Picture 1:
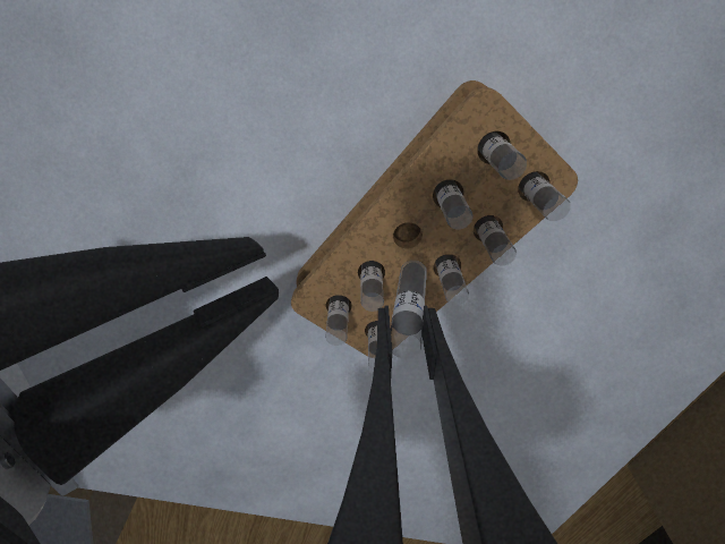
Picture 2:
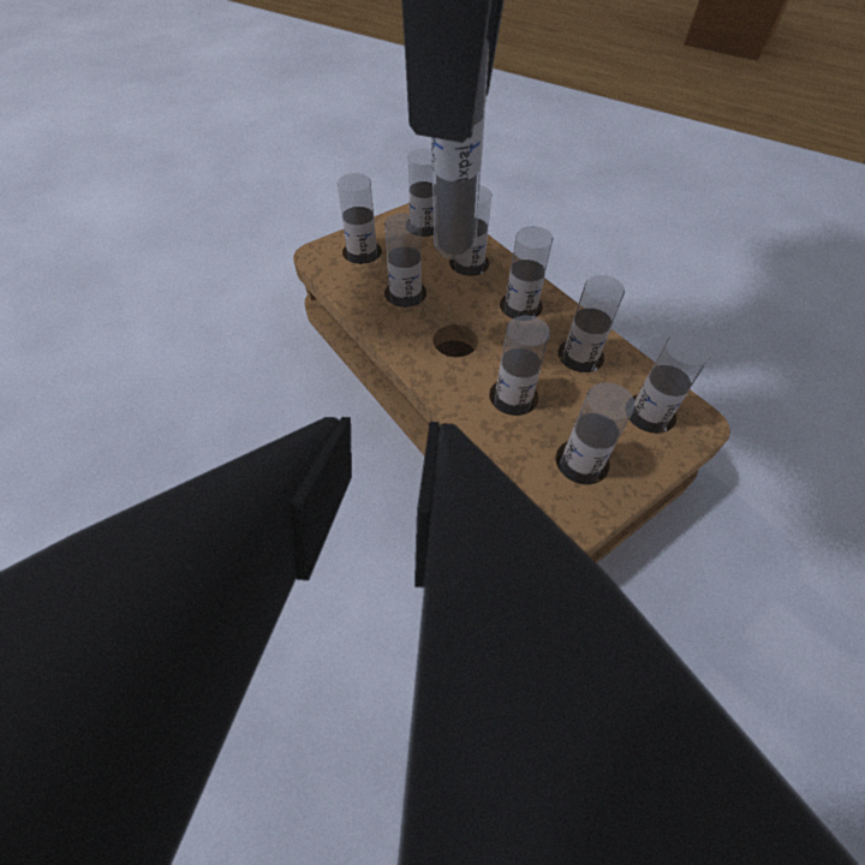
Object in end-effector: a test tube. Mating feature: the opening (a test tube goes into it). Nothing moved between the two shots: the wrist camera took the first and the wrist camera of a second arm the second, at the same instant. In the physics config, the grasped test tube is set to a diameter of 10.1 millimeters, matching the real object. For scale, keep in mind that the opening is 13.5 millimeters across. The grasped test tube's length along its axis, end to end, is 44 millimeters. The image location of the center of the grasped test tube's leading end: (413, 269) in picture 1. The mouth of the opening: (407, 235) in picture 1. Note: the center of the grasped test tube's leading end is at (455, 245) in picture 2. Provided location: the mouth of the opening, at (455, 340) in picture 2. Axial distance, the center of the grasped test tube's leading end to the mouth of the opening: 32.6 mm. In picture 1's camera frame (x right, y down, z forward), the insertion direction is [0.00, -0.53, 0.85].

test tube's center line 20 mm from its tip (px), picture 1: (410, 299)
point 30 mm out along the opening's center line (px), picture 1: (414, 269)
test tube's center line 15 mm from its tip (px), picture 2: (456, 193)
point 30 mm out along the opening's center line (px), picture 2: (461, 253)
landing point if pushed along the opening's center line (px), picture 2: (450, 341)
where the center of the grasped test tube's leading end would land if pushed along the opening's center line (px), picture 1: (406, 232)
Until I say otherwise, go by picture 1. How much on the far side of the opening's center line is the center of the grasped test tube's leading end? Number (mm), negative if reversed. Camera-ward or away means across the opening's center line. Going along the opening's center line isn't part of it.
-2
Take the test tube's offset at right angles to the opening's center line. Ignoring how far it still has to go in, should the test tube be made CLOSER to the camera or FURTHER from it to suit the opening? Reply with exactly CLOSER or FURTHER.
FURTHER
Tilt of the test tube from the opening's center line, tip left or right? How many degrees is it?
10° right
